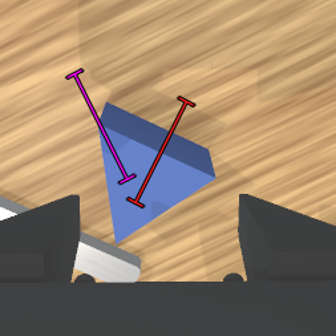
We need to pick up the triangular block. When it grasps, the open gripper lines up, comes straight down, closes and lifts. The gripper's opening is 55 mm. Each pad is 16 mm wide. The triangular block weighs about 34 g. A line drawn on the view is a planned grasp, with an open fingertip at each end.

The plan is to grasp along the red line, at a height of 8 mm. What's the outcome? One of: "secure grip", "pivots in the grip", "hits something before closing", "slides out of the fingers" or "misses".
hits something before closing
